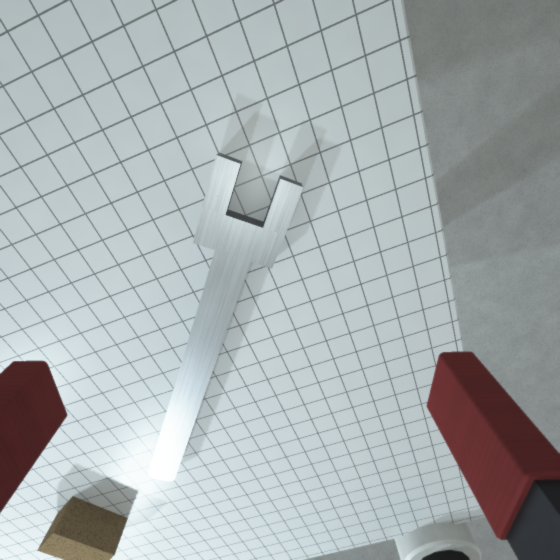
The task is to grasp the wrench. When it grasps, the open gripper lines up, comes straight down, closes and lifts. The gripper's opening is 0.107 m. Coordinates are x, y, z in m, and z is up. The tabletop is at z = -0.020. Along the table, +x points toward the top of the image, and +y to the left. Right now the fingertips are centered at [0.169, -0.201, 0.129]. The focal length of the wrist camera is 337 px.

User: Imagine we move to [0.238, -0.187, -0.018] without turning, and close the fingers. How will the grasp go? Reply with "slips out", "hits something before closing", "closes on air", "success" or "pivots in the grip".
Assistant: closes on air

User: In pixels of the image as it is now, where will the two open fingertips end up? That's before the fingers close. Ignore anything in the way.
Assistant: [142, 118] and [324, 117]

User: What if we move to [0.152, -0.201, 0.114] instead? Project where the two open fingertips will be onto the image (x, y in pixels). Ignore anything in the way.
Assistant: [97, 394] and [404, 387]

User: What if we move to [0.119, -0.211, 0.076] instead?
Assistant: [168, 387] and [385, 382]

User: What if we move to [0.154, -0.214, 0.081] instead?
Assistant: [160, 334] and [406, 329]

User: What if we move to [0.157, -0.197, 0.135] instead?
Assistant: [43, 434] and [418, 425]

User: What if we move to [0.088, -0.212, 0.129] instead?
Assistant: [145, 545] and [418, 537]
